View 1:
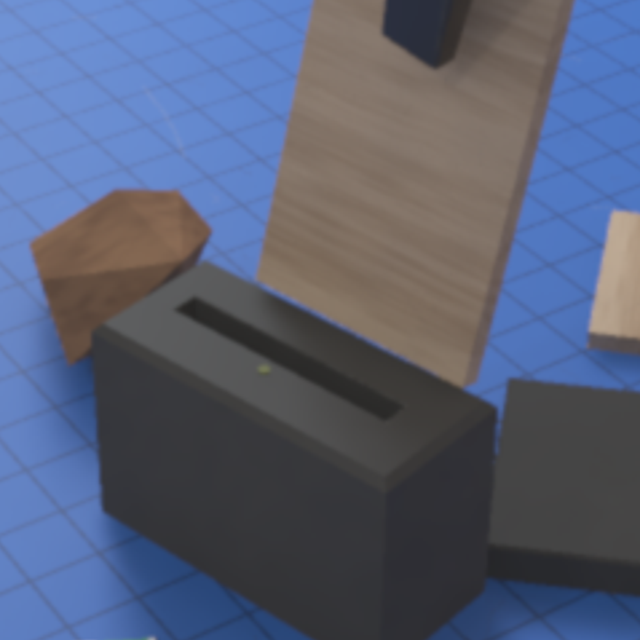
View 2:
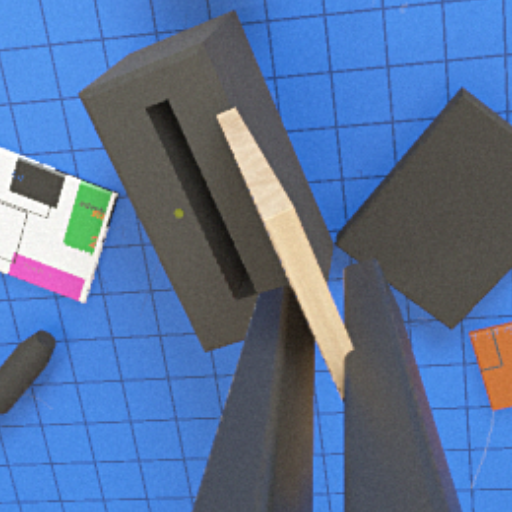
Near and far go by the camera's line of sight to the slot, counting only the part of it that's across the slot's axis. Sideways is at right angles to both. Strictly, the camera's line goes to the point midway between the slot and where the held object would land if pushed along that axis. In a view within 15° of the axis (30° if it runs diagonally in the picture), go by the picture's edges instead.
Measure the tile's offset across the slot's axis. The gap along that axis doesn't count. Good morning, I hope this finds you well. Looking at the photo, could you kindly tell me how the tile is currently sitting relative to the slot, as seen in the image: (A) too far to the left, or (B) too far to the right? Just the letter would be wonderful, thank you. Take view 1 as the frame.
B
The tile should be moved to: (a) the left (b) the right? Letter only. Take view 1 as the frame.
a
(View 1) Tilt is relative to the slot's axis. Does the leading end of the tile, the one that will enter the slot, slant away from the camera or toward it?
toward
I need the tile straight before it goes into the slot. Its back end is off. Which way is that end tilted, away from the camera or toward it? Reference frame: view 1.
Away from the camera.
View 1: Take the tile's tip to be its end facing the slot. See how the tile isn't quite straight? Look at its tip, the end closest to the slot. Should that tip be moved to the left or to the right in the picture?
Right
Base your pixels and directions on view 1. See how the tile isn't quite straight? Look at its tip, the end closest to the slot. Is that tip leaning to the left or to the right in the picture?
Left
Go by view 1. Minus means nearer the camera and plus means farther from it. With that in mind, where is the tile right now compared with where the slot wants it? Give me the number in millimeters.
+6.3 mm
